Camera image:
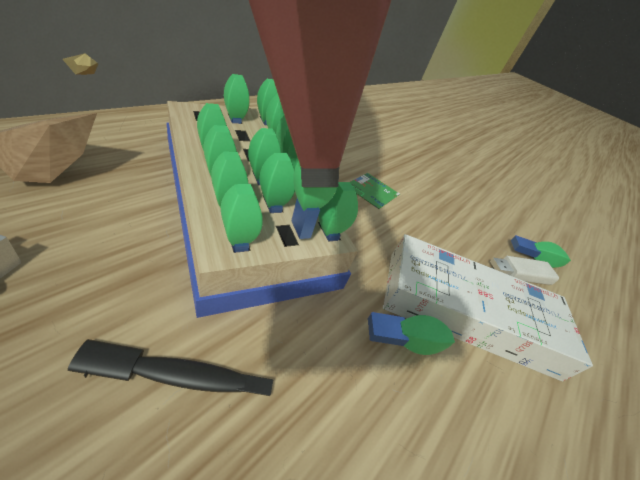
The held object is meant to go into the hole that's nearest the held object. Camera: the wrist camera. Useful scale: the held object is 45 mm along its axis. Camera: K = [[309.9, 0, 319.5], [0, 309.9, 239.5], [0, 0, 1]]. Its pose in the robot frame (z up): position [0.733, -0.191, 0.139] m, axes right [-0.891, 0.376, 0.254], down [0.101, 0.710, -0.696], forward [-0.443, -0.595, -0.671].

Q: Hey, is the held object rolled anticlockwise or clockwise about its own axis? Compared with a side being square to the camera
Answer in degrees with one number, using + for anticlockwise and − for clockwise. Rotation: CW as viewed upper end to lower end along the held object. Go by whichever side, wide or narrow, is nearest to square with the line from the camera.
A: +30
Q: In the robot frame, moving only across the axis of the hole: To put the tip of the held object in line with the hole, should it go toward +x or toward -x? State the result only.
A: +x
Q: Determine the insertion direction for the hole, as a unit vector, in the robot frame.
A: [0.00, 0.00, -1.00]
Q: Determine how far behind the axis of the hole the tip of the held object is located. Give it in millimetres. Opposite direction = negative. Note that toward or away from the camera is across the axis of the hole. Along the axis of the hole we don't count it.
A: +2.7
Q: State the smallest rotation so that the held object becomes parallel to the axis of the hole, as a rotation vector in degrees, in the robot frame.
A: [0, 0, 0]
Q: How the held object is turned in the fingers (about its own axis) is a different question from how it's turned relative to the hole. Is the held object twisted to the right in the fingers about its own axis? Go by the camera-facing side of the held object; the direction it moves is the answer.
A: Yes
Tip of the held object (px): (300,229)
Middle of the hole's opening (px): (287,235)
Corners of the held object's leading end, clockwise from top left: (291,221), (301,221), (310,238), (299,239)
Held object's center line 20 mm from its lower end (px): (309,198)
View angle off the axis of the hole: 47°
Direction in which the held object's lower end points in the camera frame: [-0.25, 0.70, 0.67]
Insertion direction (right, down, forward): [-0.25, 0.70, 0.67]
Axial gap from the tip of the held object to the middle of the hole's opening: 3.6 mm
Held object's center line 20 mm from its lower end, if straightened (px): (309,198)
